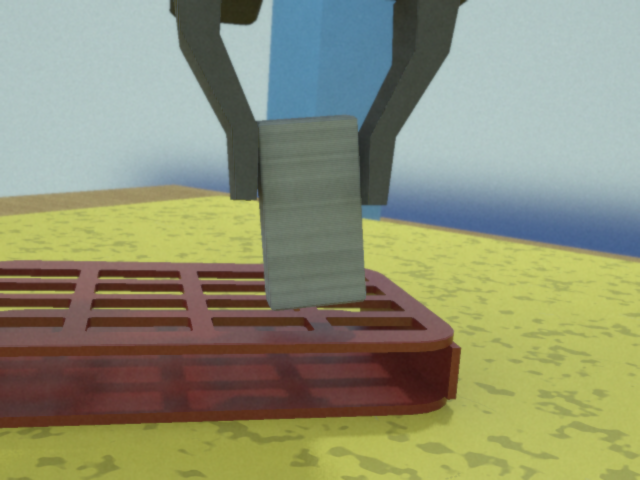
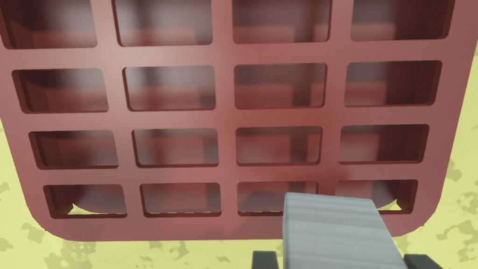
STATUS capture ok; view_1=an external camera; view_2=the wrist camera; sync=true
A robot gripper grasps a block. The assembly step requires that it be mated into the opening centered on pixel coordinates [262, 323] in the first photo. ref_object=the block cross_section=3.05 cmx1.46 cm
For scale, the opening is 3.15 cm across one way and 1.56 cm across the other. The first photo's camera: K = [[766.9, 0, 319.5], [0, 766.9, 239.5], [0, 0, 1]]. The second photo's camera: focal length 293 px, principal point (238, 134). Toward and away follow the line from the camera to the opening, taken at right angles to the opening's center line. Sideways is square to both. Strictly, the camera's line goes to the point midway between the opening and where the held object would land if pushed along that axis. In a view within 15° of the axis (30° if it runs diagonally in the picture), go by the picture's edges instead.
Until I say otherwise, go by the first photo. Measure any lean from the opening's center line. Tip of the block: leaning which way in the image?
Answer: Right
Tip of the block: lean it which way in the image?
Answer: Left
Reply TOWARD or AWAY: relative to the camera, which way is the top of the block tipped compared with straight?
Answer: TOWARD
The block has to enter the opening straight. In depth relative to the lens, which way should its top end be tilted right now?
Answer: Away from the lens
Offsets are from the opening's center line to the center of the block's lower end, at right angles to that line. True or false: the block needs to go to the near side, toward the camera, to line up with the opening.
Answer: True
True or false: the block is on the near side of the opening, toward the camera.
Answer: False
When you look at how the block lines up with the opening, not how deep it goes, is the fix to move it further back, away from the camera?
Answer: No
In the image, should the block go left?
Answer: Yes
